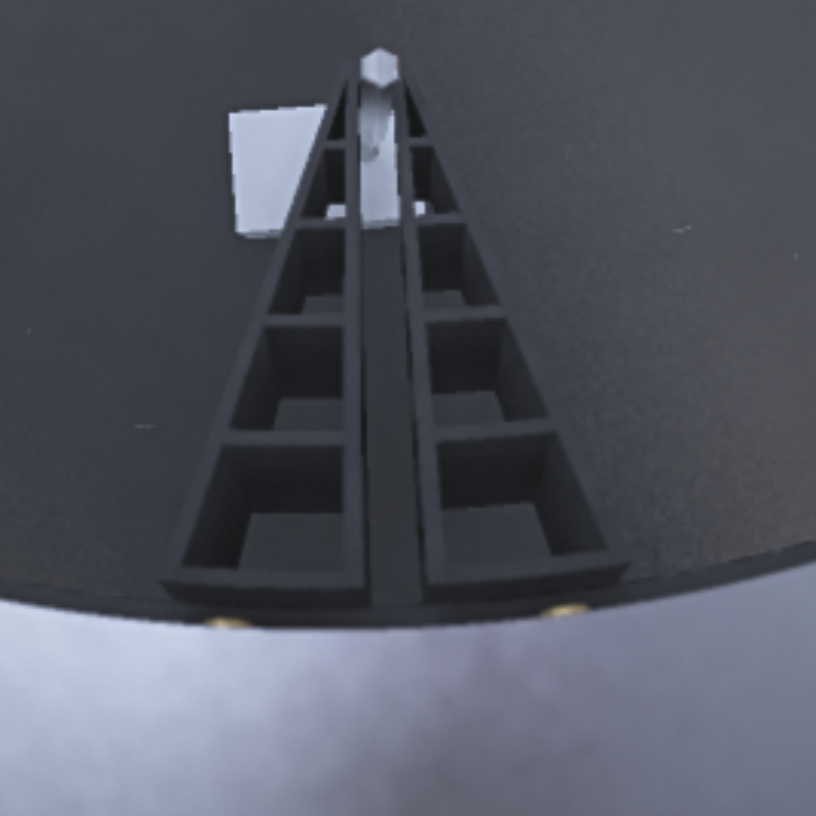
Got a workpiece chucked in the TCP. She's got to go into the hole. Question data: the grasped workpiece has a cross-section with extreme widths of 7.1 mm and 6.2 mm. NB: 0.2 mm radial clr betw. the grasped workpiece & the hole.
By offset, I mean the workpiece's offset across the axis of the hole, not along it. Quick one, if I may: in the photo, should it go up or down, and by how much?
Down, 1.9 mm
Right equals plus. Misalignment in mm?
1.4 mm
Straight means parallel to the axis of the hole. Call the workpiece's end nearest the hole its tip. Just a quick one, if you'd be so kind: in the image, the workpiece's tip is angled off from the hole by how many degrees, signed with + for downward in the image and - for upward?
+2°
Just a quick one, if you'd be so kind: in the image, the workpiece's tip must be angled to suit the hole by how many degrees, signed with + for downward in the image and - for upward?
-2°
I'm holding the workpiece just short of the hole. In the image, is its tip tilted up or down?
Down
